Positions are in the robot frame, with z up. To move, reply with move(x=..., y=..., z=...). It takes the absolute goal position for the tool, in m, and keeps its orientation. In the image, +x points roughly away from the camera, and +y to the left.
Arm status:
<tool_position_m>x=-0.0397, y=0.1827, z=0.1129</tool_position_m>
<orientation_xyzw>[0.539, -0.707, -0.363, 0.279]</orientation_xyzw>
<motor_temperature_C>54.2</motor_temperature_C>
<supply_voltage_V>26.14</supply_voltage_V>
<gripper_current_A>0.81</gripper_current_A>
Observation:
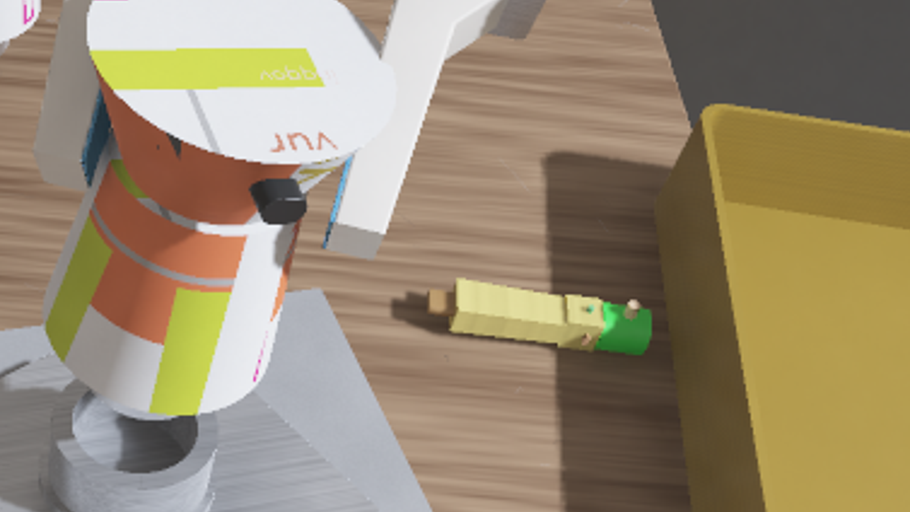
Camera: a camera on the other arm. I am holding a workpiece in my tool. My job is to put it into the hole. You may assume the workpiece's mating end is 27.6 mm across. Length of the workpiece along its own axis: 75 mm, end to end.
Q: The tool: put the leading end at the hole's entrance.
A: move(x=-0.0396, y=0.1826, z=0.0967)
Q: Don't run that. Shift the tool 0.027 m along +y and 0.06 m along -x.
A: move(x=-0.0997, y=0.2097, z=0.1129)
